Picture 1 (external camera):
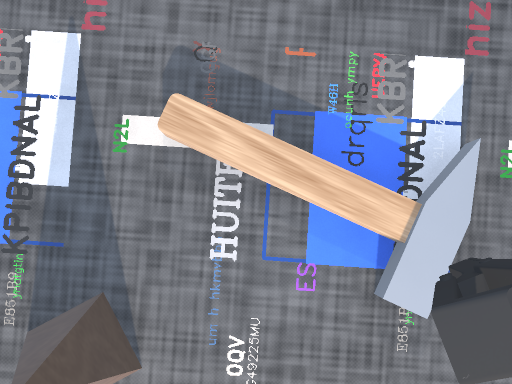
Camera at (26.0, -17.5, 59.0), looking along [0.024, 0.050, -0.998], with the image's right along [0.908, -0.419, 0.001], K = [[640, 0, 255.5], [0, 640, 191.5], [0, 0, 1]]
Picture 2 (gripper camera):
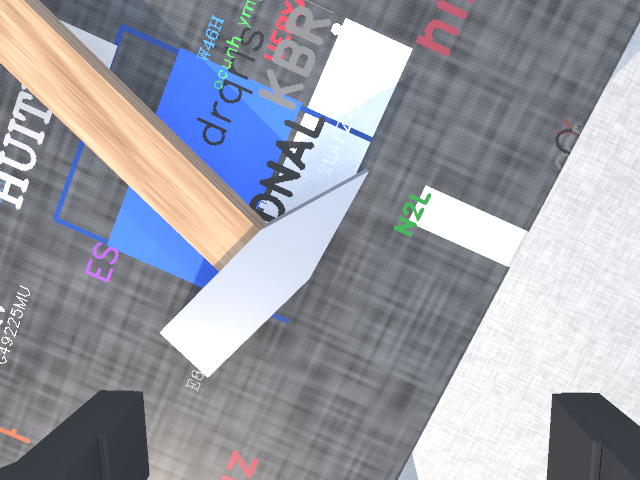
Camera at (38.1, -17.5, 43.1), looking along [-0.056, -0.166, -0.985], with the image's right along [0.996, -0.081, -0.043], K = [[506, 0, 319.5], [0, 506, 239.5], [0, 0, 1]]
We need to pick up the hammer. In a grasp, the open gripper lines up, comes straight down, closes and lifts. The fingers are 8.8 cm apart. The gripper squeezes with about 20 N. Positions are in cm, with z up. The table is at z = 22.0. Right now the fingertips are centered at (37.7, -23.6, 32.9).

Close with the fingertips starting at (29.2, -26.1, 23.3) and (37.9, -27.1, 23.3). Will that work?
No
